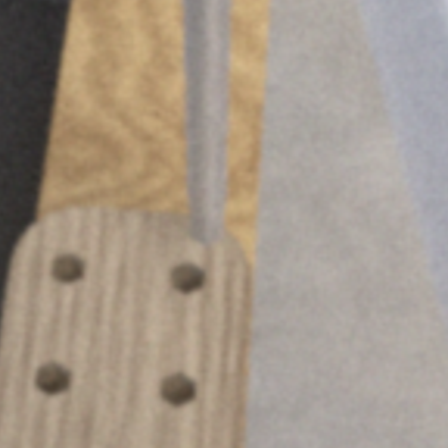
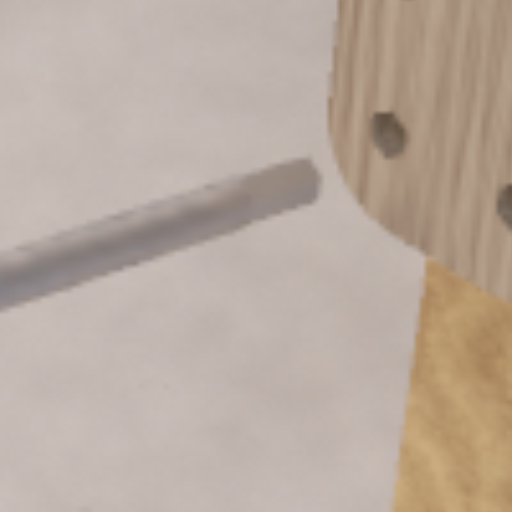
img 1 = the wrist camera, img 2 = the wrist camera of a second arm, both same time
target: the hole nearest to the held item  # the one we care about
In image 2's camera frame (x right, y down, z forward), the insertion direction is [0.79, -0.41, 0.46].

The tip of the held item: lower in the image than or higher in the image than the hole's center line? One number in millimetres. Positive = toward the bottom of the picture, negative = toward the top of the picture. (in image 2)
1
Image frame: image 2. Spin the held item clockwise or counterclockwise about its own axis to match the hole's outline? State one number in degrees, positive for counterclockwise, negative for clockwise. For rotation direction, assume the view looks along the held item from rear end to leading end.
0
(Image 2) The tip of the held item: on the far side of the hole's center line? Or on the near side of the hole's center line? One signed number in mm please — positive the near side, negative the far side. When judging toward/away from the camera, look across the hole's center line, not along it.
-4
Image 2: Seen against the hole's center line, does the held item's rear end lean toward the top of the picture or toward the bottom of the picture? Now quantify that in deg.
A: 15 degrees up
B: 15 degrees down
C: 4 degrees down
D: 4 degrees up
D
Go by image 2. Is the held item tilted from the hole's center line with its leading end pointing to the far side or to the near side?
far side
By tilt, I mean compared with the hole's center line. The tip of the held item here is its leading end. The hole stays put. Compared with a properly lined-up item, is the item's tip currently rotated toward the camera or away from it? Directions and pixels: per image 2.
The tip is rotated 4° away from the camera.
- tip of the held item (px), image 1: (206, 231)
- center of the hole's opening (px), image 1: (187, 277)
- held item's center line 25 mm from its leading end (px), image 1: (206, 153)
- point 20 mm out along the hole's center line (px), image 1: (186, 209)
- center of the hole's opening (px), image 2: (388, 135)
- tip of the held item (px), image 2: (306, 179)
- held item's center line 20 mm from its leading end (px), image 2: (159, 228)
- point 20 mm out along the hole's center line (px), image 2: (243, 200)
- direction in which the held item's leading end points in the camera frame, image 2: [0.78, -0.33, 0.53]
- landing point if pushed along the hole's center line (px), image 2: (367, 151)
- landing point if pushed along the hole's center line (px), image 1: (206, 260)
